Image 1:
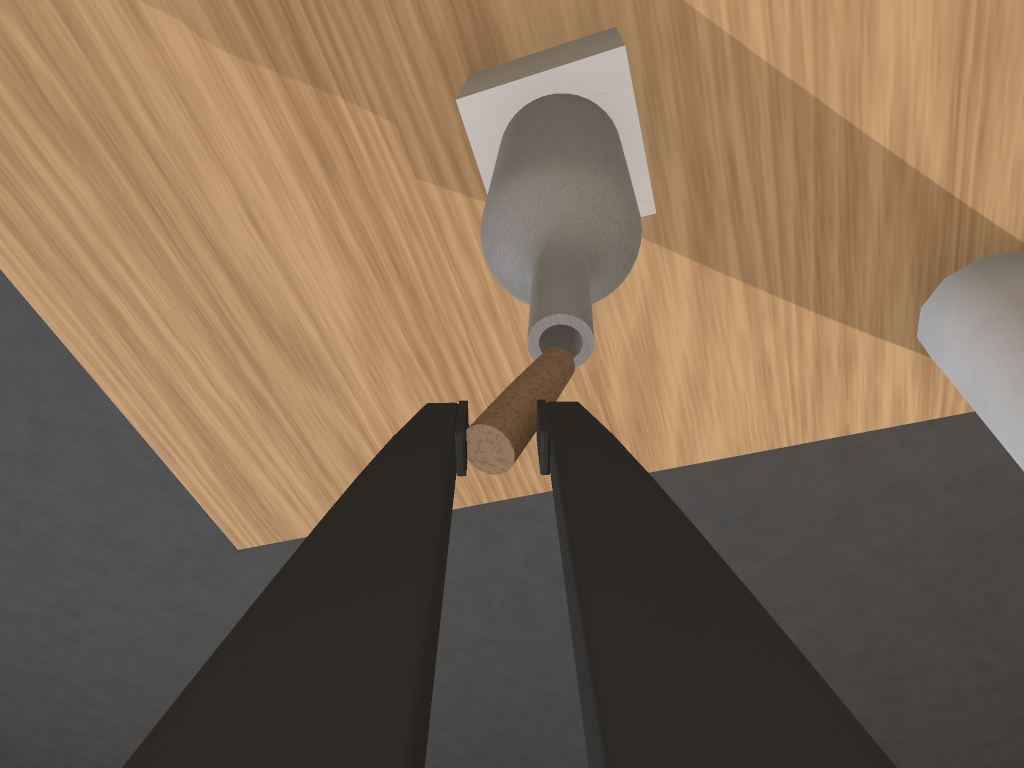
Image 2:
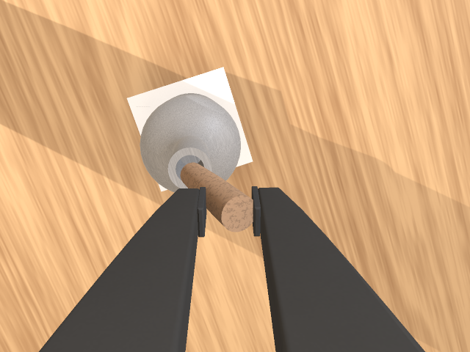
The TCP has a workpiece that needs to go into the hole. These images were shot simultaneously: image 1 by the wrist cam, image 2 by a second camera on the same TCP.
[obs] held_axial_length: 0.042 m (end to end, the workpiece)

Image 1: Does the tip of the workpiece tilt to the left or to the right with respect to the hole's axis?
right
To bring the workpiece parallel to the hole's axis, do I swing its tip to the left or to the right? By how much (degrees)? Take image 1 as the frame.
left, 20 degrees
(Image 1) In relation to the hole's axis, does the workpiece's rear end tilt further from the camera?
no
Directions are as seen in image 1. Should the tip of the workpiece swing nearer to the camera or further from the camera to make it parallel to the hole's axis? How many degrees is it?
nearer, 8 degrees
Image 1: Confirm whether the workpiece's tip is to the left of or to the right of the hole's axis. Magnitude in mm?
left, 0.8 mm
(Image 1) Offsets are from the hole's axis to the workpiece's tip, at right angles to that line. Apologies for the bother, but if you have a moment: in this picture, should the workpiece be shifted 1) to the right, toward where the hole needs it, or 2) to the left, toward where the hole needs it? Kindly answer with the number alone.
1
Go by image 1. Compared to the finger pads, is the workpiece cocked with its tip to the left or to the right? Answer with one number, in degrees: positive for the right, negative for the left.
24
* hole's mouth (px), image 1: (560, 343)
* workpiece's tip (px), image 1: (557, 364)
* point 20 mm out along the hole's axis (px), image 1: (560, 388)
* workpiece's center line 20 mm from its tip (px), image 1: (527, 400)
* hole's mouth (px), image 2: (190, 169)
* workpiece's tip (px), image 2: (191, 174)
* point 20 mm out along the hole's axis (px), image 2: (189, 179)
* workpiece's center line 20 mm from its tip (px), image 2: (211, 190)
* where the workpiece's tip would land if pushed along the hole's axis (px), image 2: (192, 169)
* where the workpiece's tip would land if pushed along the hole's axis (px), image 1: (557, 343)
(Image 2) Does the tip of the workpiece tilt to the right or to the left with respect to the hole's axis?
left
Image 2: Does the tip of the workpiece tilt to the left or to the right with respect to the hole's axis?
left
